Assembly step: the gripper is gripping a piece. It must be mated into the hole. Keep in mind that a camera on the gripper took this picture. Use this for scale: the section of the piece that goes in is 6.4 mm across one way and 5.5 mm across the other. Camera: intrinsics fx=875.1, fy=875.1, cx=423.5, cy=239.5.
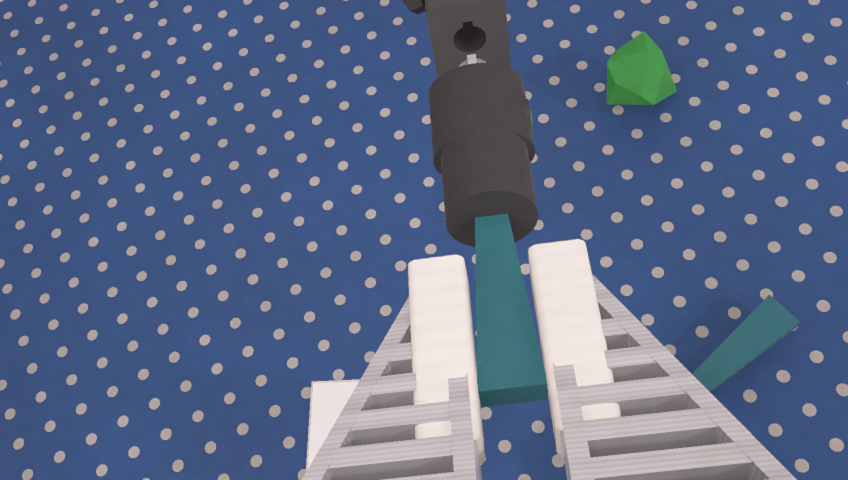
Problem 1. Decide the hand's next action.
It's lined up and straight, so push it straight in.
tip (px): (473, 70)
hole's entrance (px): (469, 39)
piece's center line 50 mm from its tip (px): (504, 318)
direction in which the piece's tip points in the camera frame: [-0.05, -0.78, 0.63]
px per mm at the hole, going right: 5.8
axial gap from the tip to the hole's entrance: 0.0082 m
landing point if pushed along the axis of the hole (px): (469, 39)
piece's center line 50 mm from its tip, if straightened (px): (504, 318)
